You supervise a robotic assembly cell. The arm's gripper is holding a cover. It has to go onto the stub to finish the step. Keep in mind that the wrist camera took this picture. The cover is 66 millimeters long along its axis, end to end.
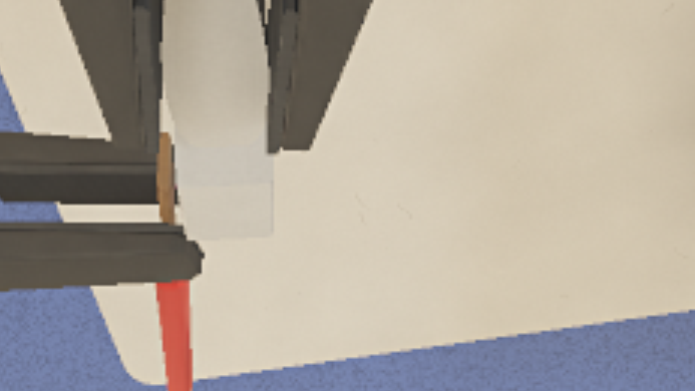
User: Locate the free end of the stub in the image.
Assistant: (163,158)

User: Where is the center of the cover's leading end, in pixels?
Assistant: (228,177)

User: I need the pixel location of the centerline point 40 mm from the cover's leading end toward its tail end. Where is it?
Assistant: (216,46)

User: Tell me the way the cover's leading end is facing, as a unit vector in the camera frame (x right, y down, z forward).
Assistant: [-0.07, 0.41, 0.91]

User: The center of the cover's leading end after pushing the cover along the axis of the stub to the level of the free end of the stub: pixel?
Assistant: (227,180)

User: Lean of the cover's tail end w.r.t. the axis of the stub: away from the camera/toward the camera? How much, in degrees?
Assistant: Toward, 1 degree

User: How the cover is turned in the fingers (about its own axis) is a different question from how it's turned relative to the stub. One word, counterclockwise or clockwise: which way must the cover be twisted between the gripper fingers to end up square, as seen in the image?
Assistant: clockwise

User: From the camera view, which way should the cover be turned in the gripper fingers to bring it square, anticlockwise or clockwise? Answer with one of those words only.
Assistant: clockwise

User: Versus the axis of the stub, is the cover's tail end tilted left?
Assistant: Yes

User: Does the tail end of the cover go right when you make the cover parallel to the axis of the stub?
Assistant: Yes

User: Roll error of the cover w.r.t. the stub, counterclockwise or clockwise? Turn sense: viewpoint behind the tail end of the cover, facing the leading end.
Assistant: Counterclockwise

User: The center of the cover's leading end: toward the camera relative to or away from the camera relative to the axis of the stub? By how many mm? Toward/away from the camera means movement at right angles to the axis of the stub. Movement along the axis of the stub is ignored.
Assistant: Toward, 3.1 mm

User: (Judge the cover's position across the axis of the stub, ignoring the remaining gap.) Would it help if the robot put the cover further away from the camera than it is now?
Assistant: Yes

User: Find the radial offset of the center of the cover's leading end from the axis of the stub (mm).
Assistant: 8.6 mm
